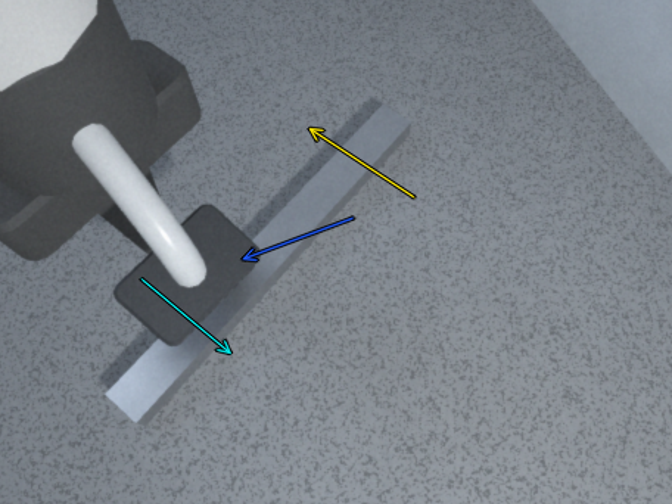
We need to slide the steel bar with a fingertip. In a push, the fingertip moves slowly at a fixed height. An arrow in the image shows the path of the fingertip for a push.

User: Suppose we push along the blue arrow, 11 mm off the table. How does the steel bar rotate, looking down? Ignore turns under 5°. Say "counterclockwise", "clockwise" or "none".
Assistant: none
